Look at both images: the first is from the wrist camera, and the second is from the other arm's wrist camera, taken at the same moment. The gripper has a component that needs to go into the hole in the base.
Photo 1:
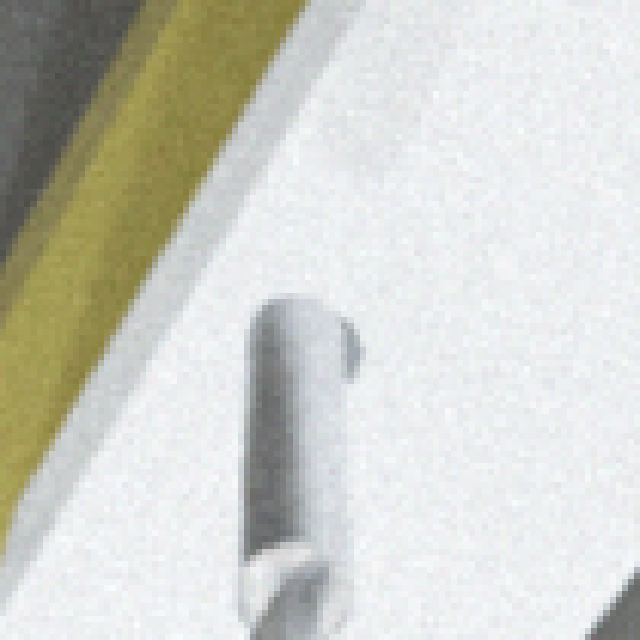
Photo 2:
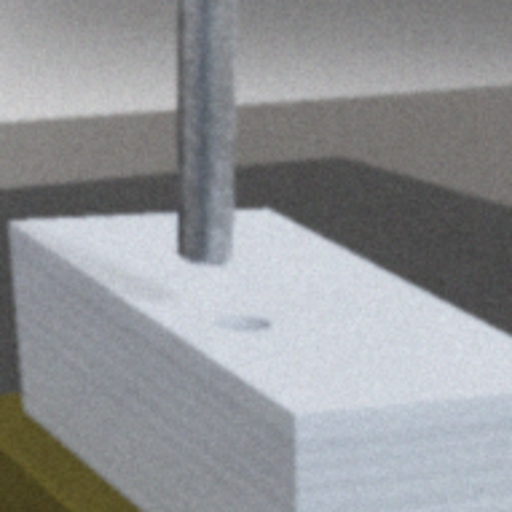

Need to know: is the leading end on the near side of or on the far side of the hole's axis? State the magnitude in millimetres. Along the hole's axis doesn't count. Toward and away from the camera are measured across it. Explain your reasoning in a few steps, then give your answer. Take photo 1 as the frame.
Photo 1: leading end at [294, 334], hole at [315, 353]
Photo 2: leading end at [204, 260], hole at [242, 323]
Let g be the gap along the axis, d the offset away from photo 1's camera, and s the offset to the right in photo 1
s ≈ -1.5 mm
In photo 1 it looks -1.1 mm out along the axis: 0.4 g + 0.92 d + 0.01 s = -1.1
In photo 2 it looks 6.8 mm out along the axis: 0.97 g - 0.16 d + 0.19 s = 6.8
Solving: g = 6.6 mm, d = -4.1 mm
Final answer: 4.1 mm to the near side
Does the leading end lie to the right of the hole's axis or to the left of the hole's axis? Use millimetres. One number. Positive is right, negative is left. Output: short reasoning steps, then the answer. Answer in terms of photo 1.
Leading end at [294, 334], hole at [315, 353]
Gap along the axis ≈ 6.6 mm
Pushed straight in, it lands at [296, 294]
Its miss has a component of 21.8 px left
Scale that way ≈ 14.9 px/mm
Offset = 21.8 / 14.9 = 1.5 mm
Final answer: -1.5
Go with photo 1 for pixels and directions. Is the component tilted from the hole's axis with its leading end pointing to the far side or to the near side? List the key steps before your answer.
Leading end at [294, 334]
30 mm back along its center line: [294, 578]
If it were straight, that would be at [279, 561]
The difference has a component of 16.4 px to the far side
At about 16.48 px/mm, that's 16.4 / 16.48 = 1.0 mm
Its tail end leans asin(1.0 / 30) = 2° that way, so its leading end points to the near side
Final answer: near side
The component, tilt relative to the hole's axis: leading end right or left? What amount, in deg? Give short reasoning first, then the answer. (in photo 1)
Leading end at [294, 334]
30 mm back along its center line: [294, 578]
If it were straight, that would be at [279, 561]
The difference has a component of 16.3 px right
At about 18.82 px/mm, that's 16.3 / 18.82 = 0.9 mm
Its tail end leans asin(0.9 / 30) = 2° that way, so its leading end points left
Final answer: 2° left
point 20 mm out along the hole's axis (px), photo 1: [309, 489]
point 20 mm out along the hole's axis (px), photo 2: [238, 142]
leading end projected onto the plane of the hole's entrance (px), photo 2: [206, 318]
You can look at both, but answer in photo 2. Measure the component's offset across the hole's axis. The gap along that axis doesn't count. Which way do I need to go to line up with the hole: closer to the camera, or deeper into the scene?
Closer to the camera.
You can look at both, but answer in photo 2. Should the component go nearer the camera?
Yes
